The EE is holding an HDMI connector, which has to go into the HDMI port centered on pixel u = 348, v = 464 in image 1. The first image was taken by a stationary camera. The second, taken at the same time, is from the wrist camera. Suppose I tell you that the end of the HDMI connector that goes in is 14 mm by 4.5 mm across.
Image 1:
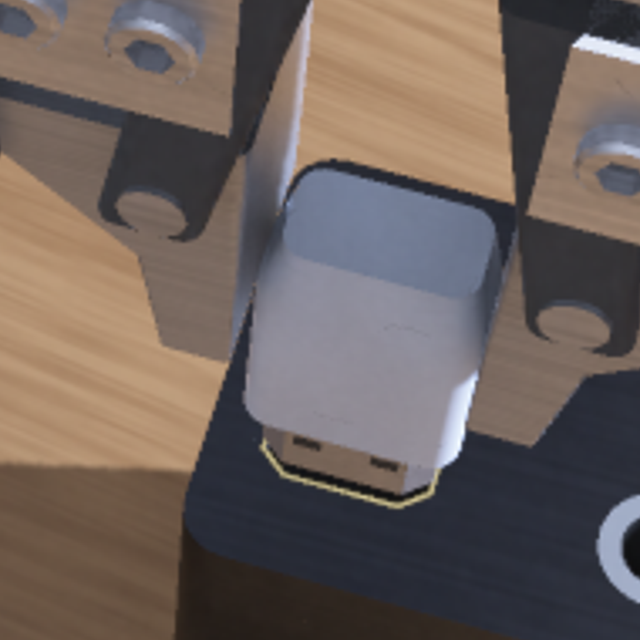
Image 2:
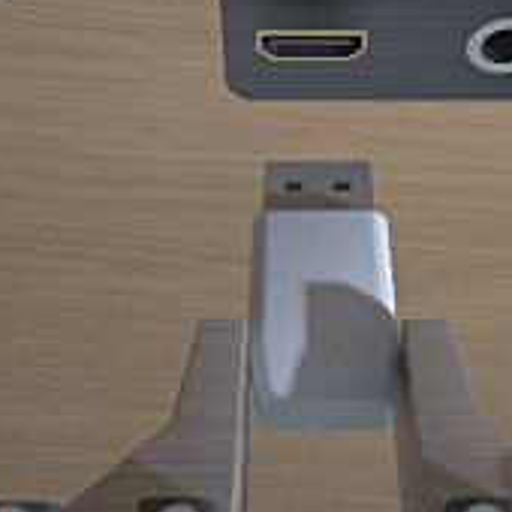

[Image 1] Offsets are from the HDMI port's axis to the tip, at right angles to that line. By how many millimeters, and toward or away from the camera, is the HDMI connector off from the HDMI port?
7.7 mm toward the camera.

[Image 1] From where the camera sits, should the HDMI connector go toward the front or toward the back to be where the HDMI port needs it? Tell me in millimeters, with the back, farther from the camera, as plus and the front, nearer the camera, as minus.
+7.7 mm

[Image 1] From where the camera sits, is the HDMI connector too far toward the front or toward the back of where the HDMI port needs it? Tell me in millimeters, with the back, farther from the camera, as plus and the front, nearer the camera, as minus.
-7.7 mm
